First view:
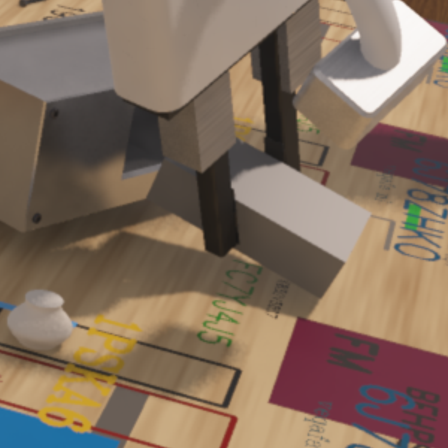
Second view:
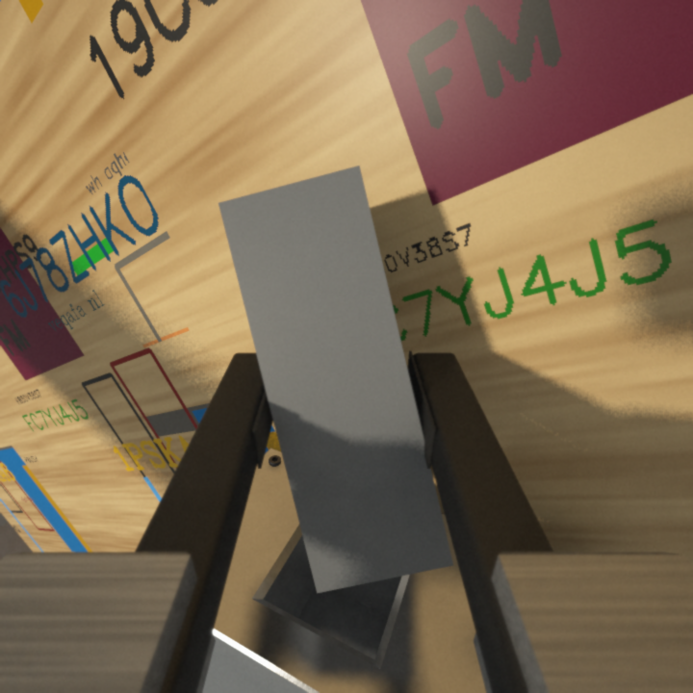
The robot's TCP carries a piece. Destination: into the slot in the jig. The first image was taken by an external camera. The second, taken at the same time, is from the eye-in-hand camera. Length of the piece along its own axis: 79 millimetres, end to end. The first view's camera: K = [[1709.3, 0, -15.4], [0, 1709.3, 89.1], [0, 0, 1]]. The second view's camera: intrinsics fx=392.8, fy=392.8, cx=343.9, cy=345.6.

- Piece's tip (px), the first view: x=169, y=155
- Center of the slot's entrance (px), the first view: x=154, y=136
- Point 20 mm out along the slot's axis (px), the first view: x=191, y=154
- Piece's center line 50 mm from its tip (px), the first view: x=281, y=219
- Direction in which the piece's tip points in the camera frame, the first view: [-0.85, -0.49, 0.18]
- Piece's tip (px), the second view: x=381, y=540
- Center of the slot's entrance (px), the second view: x=342, y=567
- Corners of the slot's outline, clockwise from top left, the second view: x=318, y=504, x=412, y=543, x=375, y=655, x=262, y=595
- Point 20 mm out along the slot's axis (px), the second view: x=345, y=516
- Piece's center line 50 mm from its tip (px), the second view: x=330, y=331
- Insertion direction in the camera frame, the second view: [-0.04, 0.87, 0.49]
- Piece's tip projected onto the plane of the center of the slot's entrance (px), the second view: x=375, y=581
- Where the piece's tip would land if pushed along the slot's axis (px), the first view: x=139, y=141

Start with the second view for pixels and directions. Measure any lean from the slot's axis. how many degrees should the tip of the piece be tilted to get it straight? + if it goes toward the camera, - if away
-24°

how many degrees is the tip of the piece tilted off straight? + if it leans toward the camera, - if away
+24°

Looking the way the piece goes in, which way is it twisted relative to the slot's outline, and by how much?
Counterclockwise, 24°

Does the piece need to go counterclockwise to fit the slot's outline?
No

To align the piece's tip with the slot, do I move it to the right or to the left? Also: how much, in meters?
Left, 0.0088 m

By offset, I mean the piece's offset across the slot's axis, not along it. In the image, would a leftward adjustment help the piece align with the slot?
Yes

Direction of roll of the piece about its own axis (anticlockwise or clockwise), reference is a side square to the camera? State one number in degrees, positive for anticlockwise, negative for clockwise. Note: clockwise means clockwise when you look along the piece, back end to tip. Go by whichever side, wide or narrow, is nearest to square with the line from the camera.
-5

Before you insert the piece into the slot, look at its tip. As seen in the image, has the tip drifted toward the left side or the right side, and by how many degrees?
The right side, 19 degrees

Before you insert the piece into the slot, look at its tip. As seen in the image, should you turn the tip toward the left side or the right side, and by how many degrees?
The left side, 19 degrees

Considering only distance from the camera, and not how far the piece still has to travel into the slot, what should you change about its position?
Move it farther from the camera

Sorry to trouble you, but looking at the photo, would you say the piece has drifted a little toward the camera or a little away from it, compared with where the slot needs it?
toward

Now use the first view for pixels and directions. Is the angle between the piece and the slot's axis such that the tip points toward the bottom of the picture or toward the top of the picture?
Up
